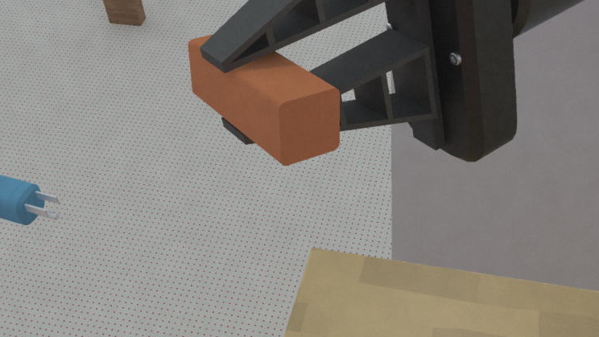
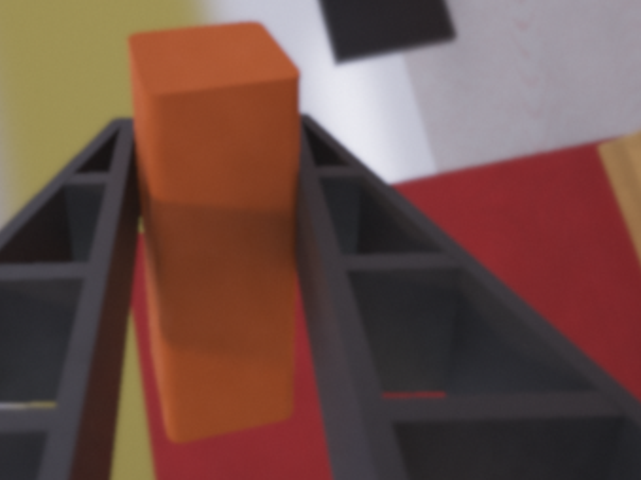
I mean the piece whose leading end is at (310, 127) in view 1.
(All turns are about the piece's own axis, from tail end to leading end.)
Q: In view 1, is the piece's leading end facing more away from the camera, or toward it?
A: toward

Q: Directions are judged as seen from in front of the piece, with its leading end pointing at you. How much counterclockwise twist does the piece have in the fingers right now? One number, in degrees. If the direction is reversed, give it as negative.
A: -12

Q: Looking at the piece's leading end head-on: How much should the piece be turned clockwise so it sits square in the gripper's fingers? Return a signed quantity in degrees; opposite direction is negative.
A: -12
